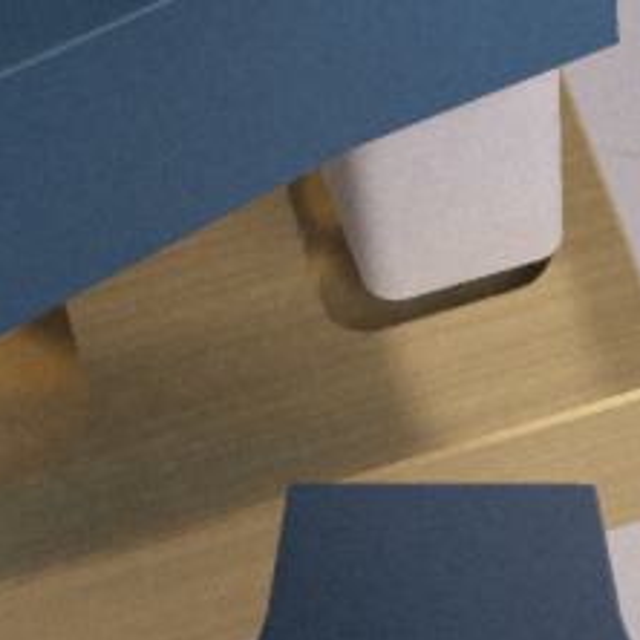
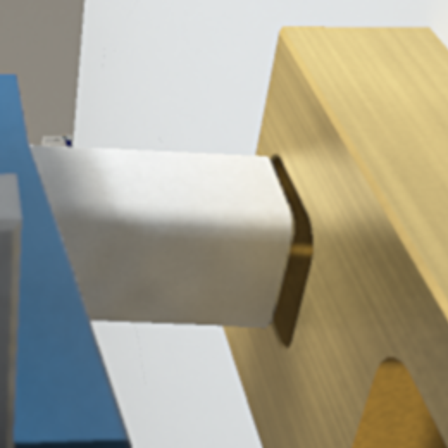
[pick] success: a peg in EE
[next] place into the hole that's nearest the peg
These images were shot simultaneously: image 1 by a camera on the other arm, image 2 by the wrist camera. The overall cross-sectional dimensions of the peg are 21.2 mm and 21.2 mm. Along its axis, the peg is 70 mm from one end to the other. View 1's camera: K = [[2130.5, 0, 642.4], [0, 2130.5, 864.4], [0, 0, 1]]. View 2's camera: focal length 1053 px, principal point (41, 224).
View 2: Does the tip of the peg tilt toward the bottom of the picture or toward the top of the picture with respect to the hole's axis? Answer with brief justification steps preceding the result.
Tip at (268, 241)
30 mm back along its center line: (77, 232)
If it were straight, that would be at (78, 244)
The difference has a component of 11.5 px toward the top of the picture
At about 6.49 px/mm, that's 11.5 / 6.49 = 1.8 mm
Its tail end leans asin(1.8 / 30) = 3° that way, so its tip points toward the bottom of the picture
Final answer: Down
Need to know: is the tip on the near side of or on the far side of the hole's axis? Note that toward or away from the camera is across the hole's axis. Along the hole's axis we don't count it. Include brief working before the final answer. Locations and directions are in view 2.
View 2: tip at (268, 241), hole at (279, 251)
View 1: tip at (441, 200), hole at (417, 215)
Let g be the gap along the axis, d the offset away from view 2's camera, and s the offset downward in view 2
s ≈ -1.5 mm
In view 2 it looks 1.6 mm out along the axis: 0.95 g + 0.31 d = 1.6
In view 1 it looks 2.7 mm across the axis (right is positive): 0.73 d - 0.68 s = 2.7
Solving: g = 0.9 mm, d = 2.3 mm
Final answer: Far side
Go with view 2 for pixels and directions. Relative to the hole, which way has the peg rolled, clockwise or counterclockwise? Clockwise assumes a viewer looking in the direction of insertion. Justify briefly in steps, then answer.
Across its tip, its midline runs from (256, 292) to (281, 186)
Matched to the hole, that would run from (256, 290) to (281, 188)
So it's rolled about 2° counterclockwise
Final answer: Counterclockwise
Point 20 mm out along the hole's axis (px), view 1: (386, 79)
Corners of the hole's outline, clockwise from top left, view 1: (277, 158), (495, 94), (561, 273), (335, 340)
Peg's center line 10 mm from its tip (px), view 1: (433, 135)
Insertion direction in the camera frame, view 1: [0.05, 0.35, 0.93]
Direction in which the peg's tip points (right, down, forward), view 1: [-0.02, 0.34, 0.94]
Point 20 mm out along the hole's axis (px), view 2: (151, 253)
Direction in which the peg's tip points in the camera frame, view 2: [1.00, 0.04, 0.06]
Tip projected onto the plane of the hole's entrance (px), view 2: (274, 241)
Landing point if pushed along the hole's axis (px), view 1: (442, 206)
